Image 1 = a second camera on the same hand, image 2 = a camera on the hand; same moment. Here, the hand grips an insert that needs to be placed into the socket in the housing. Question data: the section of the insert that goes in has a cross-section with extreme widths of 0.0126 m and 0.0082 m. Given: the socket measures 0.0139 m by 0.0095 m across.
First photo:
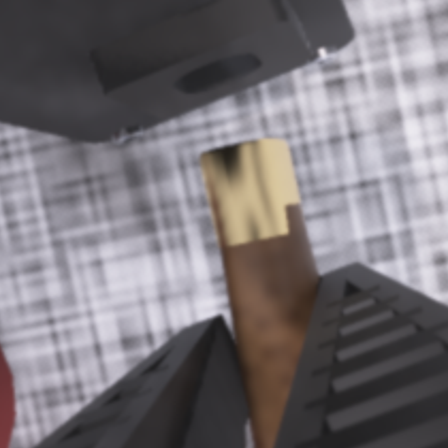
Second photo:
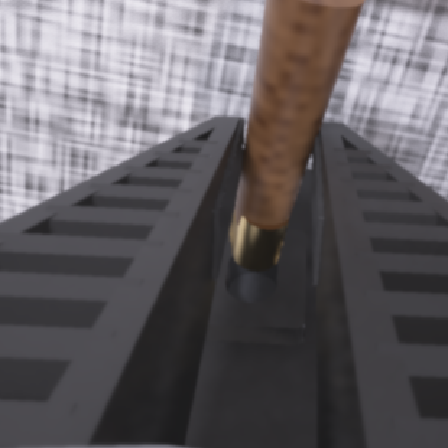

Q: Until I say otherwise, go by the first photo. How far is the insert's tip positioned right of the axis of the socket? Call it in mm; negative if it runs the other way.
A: 0
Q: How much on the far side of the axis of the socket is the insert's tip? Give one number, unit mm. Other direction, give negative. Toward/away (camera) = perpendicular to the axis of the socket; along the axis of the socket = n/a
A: -2
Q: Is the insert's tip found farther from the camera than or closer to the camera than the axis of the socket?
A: Closer
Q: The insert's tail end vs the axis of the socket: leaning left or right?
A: Left
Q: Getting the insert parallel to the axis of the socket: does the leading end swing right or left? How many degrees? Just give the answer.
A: Left, 8.7°
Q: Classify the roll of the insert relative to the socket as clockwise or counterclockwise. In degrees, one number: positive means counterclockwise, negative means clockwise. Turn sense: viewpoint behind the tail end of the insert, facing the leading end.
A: 11.7
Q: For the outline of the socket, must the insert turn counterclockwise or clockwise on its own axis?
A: Clockwise
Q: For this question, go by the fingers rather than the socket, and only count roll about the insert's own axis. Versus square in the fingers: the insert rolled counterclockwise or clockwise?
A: Counterclockwise
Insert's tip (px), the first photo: (243, 147)
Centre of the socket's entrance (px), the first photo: (218, 74)
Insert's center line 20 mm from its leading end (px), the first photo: (283, 327)
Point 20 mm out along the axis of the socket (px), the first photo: (284, 245)
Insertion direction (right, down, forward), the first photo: [-0.36, -0.93, -0.03]
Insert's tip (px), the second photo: (253, 246)
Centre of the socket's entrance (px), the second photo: (252, 273)
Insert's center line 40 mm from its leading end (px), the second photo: (301, 51)
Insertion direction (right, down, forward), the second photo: [-0.08, 0.84, 0.54]
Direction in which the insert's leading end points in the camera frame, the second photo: [-0.23, 0.82, 0.52]
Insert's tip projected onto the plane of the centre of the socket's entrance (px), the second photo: (252, 280)
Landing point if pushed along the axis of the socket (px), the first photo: (214, 72)
